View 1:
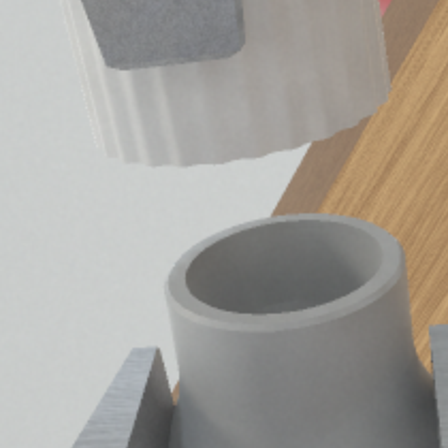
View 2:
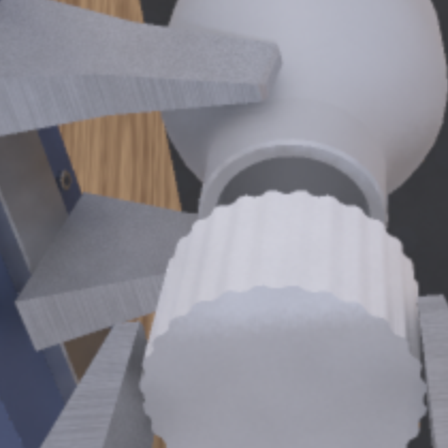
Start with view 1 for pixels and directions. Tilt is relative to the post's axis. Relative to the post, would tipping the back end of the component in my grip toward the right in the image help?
Yes
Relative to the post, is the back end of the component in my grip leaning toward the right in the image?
No
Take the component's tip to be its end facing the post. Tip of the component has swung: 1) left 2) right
2
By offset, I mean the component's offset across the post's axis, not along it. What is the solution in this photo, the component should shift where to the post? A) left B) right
B
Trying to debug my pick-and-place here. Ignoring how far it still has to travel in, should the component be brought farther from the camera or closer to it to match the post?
Closer
